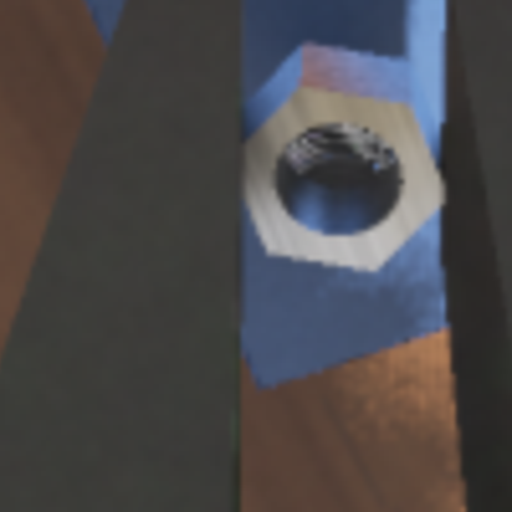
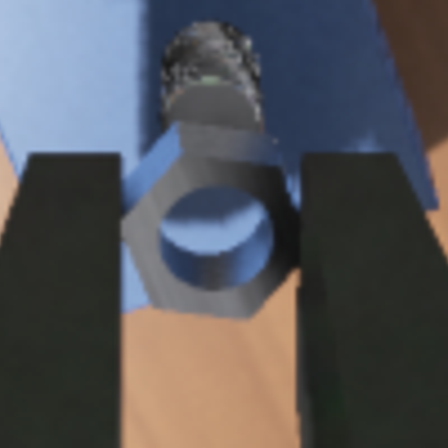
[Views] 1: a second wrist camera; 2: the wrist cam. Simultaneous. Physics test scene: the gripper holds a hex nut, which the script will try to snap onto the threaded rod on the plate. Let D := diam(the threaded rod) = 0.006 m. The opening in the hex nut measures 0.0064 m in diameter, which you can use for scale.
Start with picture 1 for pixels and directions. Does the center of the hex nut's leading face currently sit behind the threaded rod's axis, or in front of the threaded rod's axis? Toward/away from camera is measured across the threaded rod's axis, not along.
In front

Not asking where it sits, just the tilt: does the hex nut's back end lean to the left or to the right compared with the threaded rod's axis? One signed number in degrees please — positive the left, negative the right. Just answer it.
4

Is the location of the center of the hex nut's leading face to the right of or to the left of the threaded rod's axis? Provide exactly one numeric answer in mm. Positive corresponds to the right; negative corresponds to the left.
0.5
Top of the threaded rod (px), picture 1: (337, 204)
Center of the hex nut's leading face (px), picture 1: (341, 132)
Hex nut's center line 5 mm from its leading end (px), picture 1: (338, 179)
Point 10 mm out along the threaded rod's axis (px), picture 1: (345, 304)
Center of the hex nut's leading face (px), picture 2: (208, 202)
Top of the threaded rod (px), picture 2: (211, 126)
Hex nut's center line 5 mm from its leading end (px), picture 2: (215, 237)
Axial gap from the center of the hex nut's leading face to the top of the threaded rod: 0.5 mm
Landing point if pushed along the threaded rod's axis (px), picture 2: (208, 199)
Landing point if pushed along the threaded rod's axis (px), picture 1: (340, 127)
